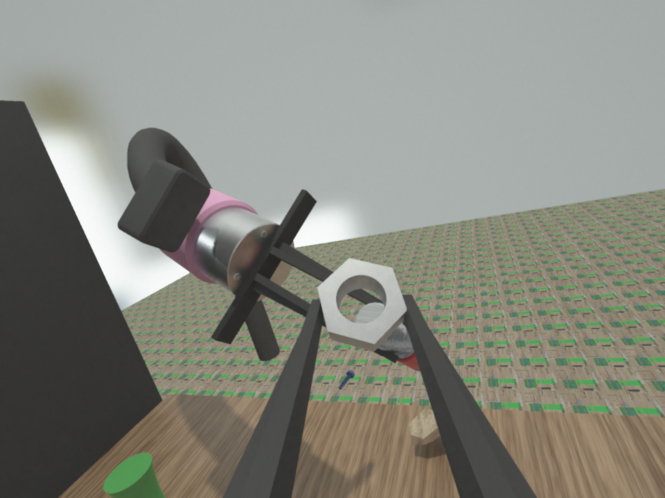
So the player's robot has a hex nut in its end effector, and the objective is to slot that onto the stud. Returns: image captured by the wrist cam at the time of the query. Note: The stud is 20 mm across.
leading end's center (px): [361, 310]
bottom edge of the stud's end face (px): [374, 341]
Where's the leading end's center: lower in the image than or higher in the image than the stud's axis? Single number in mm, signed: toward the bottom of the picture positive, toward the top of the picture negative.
-1.8
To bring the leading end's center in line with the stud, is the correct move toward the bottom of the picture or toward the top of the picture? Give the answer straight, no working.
down
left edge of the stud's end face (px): [355, 323]
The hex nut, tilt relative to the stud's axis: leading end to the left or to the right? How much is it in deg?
left, 20 deg
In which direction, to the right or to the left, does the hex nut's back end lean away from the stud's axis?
right
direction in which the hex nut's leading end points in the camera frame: [0.09, 0.45, 0.89]
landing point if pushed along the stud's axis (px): [372, 318]
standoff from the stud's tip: 15.0 mm
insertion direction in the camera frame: [0.42, 0.41, 0.81]
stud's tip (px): [373, 321]
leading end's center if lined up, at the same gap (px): [362, 314]
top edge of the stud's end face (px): [372, 303]
